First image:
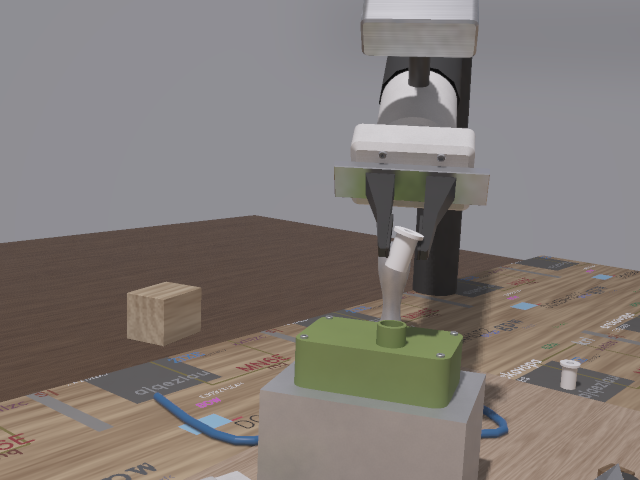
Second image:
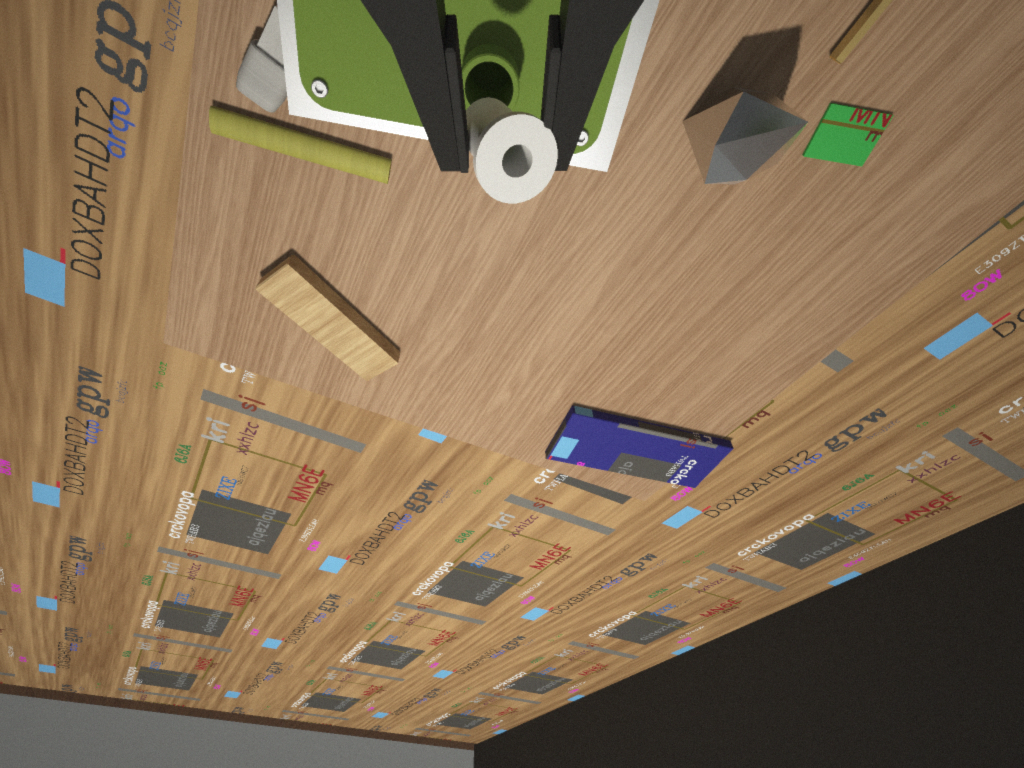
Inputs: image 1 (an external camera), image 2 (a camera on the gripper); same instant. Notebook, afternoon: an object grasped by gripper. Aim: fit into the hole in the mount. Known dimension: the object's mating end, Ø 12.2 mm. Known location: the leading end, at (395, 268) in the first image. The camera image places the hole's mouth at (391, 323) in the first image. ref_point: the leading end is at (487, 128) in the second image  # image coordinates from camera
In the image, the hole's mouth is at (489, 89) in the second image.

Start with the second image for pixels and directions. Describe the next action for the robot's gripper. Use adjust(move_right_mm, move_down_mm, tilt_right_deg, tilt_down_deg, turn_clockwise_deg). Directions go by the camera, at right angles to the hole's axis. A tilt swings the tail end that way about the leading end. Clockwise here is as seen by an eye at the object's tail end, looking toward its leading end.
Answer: adjust(-0.2, 0.1, -17, 1, 0)

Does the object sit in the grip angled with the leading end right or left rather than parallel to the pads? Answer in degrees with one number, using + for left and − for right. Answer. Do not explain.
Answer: 16.9

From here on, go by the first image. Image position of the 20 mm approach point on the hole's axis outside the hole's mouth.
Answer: (394, 288)

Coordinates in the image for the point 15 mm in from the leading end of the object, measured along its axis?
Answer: (405, 242)

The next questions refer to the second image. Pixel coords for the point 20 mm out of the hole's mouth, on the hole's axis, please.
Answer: (487, 113)

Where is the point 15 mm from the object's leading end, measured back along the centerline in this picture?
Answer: (507, 150)

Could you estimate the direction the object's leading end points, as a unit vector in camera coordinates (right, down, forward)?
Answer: [-0.30, -0.64, 0.70]

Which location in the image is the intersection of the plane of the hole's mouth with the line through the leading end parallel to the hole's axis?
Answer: (489, 89)

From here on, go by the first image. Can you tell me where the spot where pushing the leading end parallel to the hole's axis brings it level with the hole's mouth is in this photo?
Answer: (392, 323)
